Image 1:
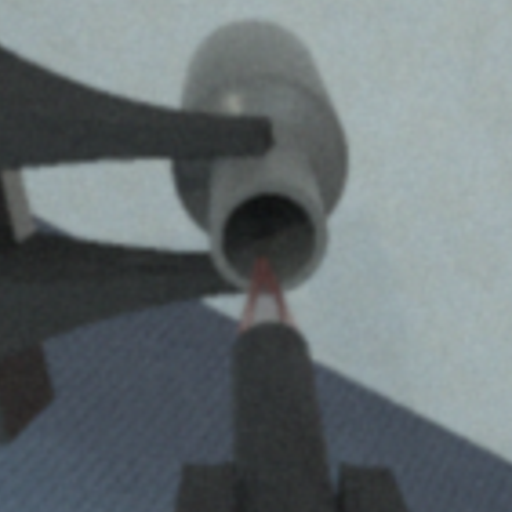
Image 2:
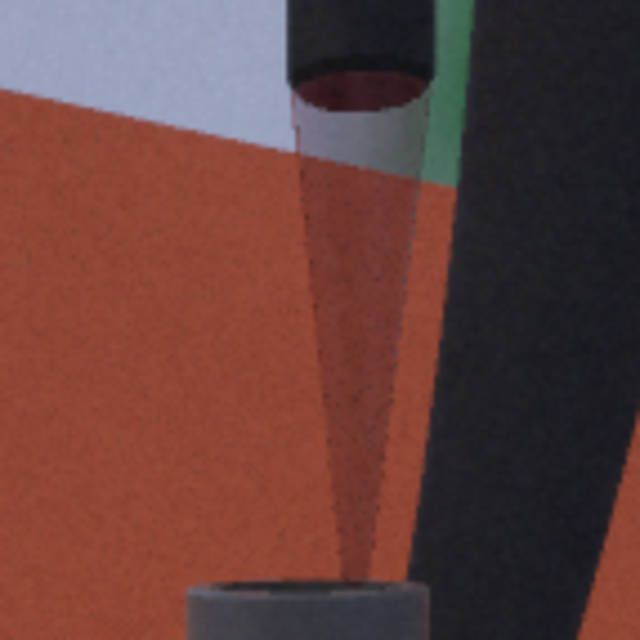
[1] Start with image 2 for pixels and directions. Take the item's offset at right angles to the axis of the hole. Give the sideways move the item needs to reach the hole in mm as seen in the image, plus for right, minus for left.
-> -4 mm
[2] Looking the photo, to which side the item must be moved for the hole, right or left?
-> Left
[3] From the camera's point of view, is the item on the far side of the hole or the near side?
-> The near side
